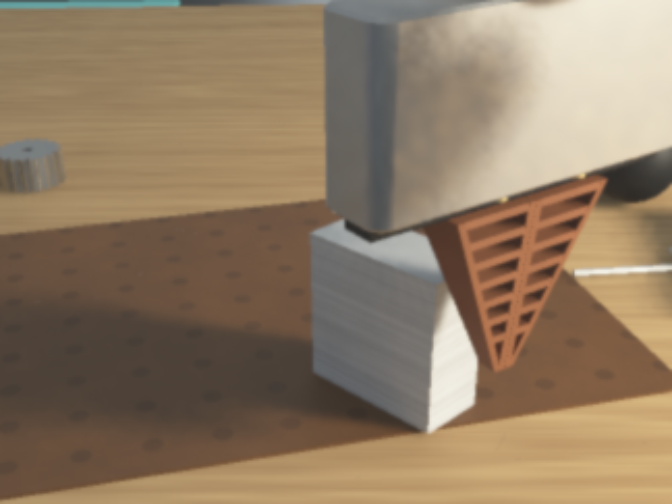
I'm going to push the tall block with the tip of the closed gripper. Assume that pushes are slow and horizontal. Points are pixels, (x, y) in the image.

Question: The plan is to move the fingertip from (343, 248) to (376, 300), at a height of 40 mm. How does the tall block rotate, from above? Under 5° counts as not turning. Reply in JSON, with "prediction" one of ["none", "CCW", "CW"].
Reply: {"prediction": "CCW"}
